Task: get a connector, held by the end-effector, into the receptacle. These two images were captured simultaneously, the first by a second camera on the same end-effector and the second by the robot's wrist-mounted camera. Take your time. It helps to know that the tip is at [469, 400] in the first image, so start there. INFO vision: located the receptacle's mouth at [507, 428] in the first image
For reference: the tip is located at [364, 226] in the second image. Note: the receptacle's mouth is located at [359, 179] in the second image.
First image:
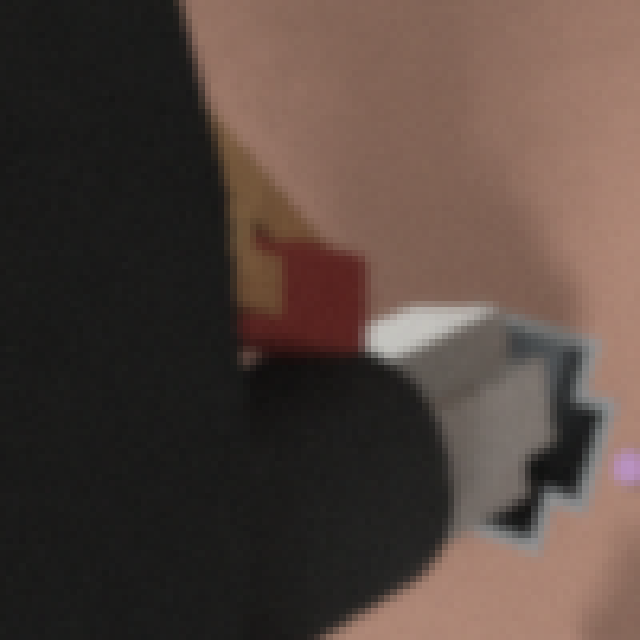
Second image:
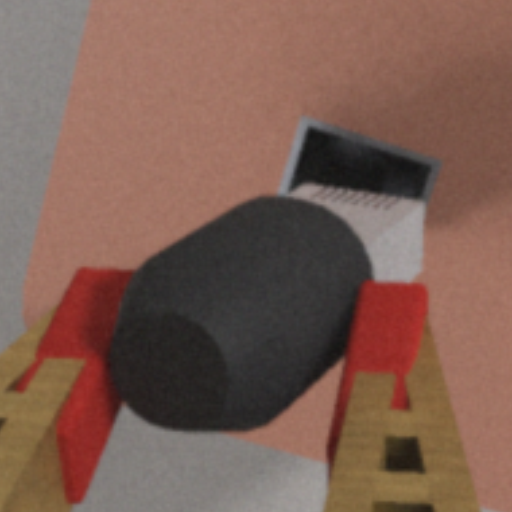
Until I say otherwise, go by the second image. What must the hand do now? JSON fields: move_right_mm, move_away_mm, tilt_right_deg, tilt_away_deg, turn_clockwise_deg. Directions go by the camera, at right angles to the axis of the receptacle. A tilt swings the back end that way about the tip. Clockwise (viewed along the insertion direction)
{"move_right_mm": -1.4, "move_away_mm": -0.8, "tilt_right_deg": 19, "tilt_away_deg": 2, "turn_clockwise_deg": 17}
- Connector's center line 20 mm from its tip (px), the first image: [296, 492]
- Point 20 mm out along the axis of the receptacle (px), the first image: [371, 408]
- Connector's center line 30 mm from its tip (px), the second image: [208, 342]
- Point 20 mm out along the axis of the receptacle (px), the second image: [339, 269]
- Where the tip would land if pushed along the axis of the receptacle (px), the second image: [371, 190]
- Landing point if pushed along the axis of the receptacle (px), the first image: [523, 409]
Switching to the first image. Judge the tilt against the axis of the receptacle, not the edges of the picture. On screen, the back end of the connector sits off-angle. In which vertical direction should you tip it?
Up
